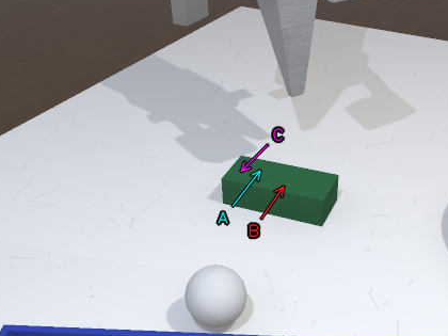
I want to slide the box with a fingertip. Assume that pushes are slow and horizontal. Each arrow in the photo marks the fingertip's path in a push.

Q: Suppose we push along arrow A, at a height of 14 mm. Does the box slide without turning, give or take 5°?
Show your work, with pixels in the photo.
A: The push goes from (232, 206) to (259, 171).
In the photo, it goes mostly up.
The center of mass is at (279, 189).
The push's line passes left of the center of mass.
Pushing up, left of the center of mass, turns it clockwise.
Answer: No.
